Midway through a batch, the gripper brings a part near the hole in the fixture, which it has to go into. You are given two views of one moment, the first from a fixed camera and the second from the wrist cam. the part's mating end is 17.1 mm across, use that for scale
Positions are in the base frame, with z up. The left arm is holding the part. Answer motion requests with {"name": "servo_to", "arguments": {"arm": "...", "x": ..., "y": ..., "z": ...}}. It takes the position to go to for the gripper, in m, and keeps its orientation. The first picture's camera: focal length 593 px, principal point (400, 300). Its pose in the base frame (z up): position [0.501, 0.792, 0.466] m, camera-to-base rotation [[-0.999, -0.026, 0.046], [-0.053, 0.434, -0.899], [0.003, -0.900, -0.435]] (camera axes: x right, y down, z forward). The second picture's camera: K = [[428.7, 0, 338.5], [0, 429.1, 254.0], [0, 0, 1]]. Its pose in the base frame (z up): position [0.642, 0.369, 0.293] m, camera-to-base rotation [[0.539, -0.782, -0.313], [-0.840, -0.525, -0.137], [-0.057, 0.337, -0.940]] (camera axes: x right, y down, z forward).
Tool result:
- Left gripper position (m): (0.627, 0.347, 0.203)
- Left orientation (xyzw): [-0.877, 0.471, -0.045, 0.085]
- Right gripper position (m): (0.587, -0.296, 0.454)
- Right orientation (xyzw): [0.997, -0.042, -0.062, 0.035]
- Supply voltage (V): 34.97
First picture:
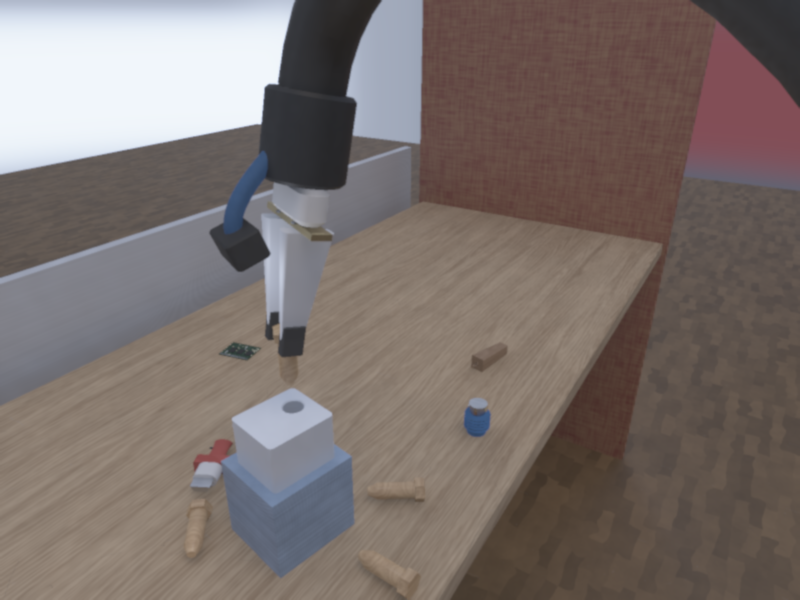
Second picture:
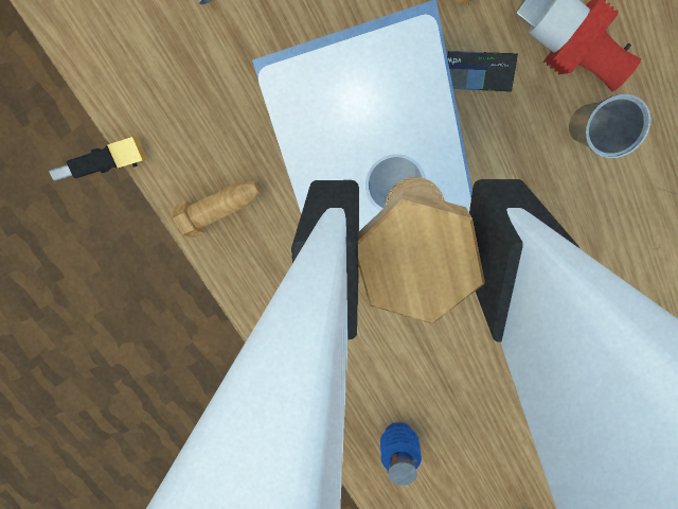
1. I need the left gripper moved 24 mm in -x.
{"name": "servo_to", "arguments": {"arm": "left", "x": 0.603, "y": 0.347, "z": 0.203}}
